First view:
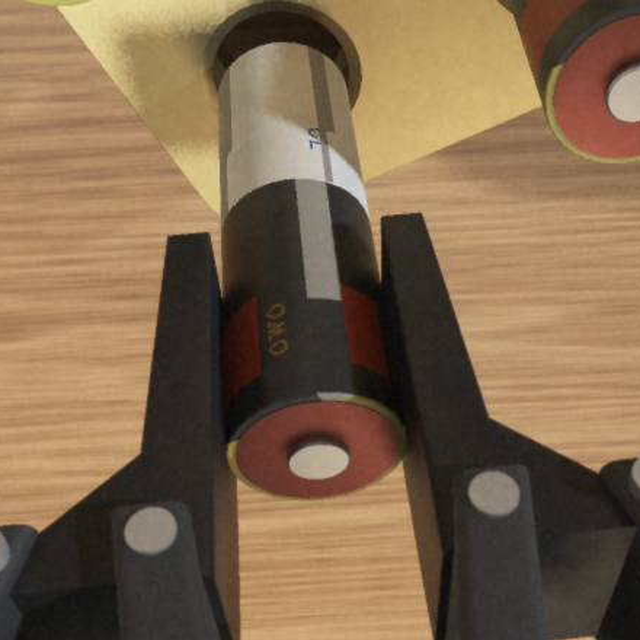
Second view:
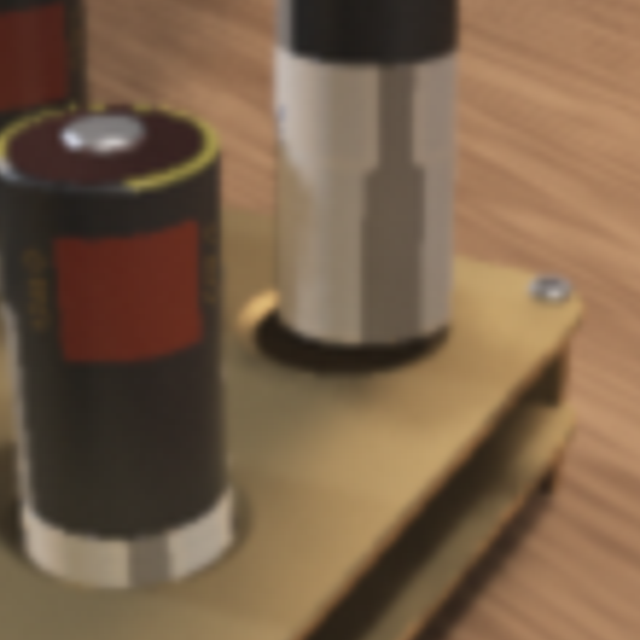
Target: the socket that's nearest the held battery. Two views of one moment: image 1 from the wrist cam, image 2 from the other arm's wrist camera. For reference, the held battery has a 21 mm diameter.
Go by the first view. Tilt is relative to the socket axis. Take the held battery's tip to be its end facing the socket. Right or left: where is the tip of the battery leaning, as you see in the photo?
left

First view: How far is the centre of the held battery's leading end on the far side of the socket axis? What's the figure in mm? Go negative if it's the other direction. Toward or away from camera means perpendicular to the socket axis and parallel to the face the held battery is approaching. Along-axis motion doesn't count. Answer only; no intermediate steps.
3

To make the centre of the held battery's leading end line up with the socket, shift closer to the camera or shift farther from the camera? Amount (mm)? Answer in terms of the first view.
3 mm closer

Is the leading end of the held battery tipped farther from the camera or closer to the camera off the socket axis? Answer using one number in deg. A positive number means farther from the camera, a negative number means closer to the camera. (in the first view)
-3

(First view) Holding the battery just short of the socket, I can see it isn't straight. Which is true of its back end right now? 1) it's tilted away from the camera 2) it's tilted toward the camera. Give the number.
1
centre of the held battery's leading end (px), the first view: [283, 99]
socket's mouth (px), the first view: [281, 77]
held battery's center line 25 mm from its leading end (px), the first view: [293, 198]
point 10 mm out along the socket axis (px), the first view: [280, 111]
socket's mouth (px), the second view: [342, 326]
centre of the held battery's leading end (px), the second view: [364, 312]
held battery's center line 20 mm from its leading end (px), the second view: [366, 154]
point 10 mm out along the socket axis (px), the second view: [343, 251]
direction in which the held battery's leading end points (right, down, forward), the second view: [-0.02, 0.90, 0.44]
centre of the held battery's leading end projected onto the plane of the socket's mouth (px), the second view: [364, 318]
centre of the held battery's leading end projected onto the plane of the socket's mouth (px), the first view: [283, 96]
